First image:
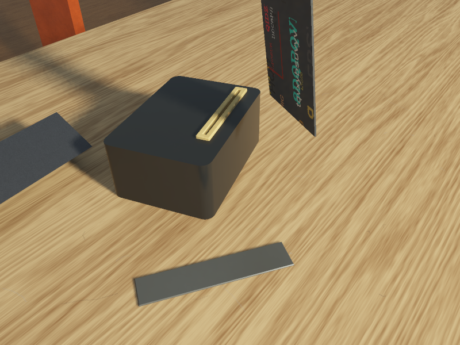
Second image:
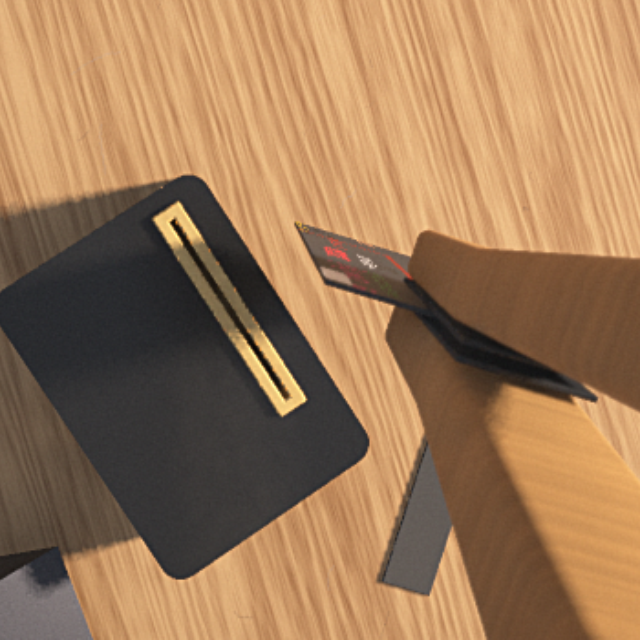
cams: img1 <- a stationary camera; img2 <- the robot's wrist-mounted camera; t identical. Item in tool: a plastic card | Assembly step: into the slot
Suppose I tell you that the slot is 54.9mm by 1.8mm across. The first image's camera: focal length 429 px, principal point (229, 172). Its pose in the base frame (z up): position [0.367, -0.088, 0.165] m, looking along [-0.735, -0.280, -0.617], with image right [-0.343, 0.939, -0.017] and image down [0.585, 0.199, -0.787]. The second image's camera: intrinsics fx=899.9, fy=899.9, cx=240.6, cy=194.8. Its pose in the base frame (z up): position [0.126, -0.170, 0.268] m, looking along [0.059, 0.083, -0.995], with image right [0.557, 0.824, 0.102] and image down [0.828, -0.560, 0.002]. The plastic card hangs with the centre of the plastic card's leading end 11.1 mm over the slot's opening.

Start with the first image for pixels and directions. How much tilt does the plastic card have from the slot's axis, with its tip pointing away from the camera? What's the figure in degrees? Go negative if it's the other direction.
-2
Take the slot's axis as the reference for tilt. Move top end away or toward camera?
toward
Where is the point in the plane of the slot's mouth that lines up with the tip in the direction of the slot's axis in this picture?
(289, 131)
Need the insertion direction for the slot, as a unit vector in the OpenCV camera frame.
[0.02, 0.79, 0.62]
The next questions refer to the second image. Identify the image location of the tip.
(398, 254)
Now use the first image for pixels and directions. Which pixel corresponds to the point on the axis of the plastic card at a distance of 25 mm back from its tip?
(287, 68)
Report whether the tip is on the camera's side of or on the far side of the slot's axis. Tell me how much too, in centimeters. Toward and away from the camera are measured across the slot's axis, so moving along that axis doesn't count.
2.25 cm to the camera's side
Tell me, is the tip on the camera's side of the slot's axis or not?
Yes
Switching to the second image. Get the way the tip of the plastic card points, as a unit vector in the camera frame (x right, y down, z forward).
[0.00, -0.07, 1.00]
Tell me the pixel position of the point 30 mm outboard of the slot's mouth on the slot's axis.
(242, 327)
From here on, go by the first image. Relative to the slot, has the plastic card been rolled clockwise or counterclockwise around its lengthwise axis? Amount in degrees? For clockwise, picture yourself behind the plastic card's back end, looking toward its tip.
40° counterclockwise
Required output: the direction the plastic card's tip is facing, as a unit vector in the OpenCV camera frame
[0.14, 0.80, 0.58]
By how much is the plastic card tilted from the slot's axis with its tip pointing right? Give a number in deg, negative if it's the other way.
7
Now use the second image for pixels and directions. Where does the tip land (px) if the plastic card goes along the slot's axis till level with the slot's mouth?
(386, 251)
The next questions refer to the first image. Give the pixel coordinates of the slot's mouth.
(223, 109)
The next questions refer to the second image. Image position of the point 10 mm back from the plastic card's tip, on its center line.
(405, 260)
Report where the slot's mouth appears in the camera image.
(229, 310)
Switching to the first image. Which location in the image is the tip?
(290, 113)
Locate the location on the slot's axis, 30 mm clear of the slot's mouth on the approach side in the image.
(222, 61)
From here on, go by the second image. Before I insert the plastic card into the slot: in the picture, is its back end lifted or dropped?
Dropped
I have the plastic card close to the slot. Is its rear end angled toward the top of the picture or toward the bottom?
Bottom
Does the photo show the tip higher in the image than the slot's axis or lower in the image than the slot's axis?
Higher
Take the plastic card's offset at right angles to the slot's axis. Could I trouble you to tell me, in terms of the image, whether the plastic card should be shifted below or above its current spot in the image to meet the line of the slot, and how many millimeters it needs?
Below, 14.7 mm
